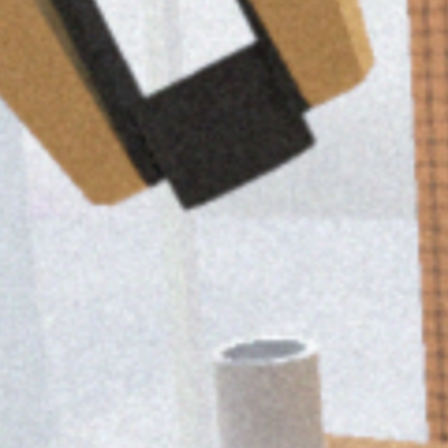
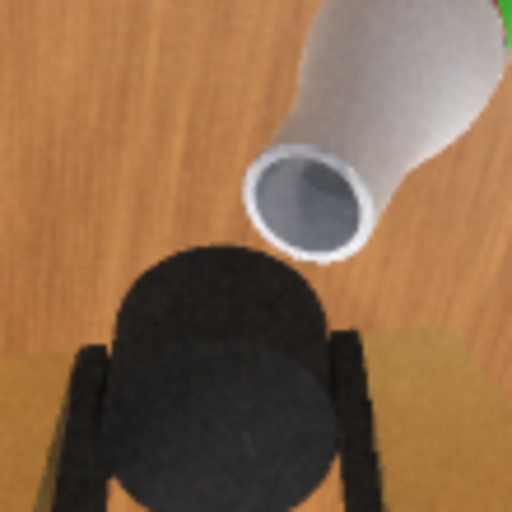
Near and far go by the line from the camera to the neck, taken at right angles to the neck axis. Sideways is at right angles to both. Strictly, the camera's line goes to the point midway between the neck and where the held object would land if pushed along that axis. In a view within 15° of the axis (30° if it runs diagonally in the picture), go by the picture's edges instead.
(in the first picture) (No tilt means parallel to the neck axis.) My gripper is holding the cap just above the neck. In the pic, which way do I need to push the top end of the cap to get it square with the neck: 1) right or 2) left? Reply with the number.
1

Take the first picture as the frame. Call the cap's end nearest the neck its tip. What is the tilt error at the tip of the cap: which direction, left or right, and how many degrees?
Right, 23°

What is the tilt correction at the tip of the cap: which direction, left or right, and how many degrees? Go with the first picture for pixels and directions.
Left, 23°
